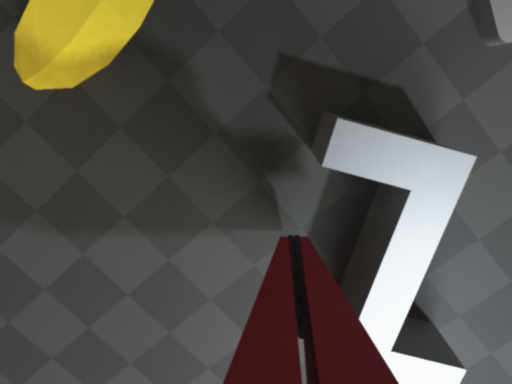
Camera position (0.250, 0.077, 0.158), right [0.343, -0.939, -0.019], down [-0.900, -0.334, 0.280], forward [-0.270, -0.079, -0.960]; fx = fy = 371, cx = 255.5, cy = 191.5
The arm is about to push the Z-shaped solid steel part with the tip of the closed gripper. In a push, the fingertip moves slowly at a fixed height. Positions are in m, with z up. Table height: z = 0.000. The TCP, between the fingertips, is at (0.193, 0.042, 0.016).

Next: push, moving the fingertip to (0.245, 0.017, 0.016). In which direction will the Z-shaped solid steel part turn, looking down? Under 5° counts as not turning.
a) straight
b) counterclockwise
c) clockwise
c
